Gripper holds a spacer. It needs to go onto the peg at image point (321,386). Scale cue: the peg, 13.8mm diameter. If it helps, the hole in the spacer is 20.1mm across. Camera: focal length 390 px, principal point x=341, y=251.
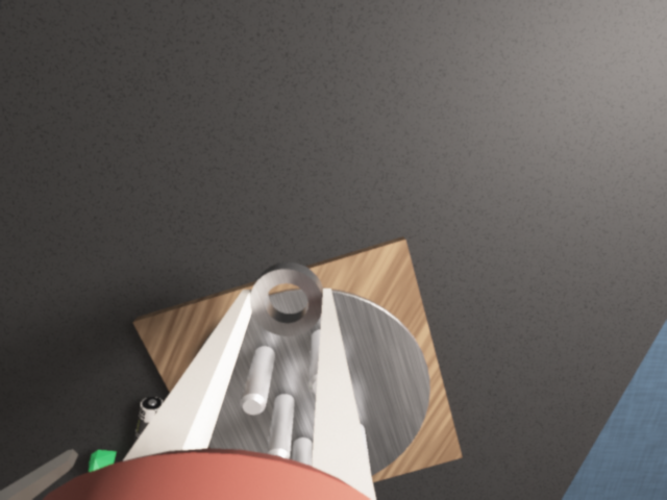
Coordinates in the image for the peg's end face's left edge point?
x=312, y=386
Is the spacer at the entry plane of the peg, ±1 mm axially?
Yes
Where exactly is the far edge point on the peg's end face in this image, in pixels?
x=321, y=394
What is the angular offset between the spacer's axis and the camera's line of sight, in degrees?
24
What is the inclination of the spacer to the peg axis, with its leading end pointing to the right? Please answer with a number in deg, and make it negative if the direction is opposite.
+2
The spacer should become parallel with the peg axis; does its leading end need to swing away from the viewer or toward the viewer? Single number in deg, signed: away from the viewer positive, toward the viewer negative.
0
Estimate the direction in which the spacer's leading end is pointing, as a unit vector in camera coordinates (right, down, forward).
[-0.01, -0.30, 0.96]
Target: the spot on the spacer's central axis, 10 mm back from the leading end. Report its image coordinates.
x=286, y=303
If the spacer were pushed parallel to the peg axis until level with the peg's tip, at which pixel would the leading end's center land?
x=289, y=294
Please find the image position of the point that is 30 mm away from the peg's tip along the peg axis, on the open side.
x=321, y=428
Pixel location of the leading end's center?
x=289, y=295
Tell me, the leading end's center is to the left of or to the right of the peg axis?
Left
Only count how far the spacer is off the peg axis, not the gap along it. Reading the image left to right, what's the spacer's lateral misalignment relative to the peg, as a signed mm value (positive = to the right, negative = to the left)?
-20 mm
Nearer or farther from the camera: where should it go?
farther
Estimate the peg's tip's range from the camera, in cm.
22.0 cm
